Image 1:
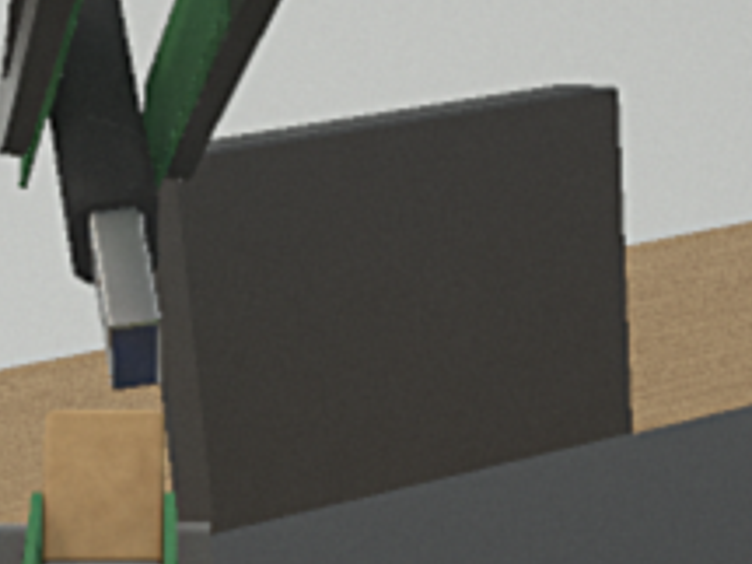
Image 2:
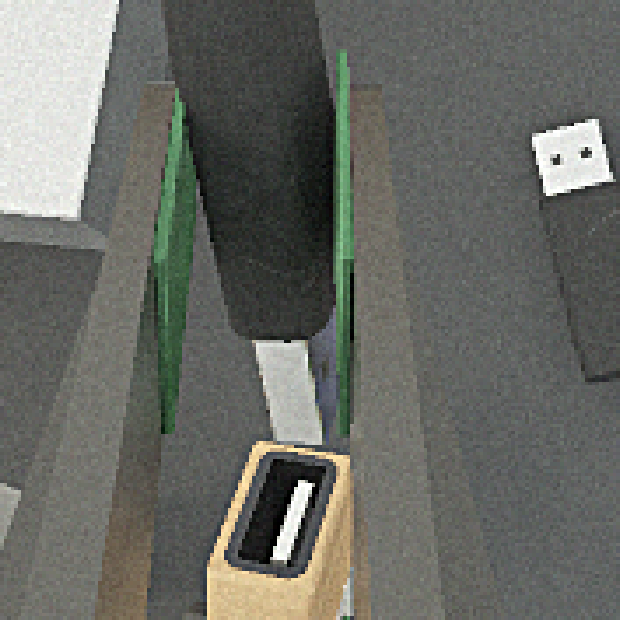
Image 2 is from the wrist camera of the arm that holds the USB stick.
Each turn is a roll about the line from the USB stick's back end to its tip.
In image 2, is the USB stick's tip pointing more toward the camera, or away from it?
Away

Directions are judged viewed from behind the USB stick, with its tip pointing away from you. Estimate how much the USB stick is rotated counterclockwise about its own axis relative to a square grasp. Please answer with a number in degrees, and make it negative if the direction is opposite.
-14
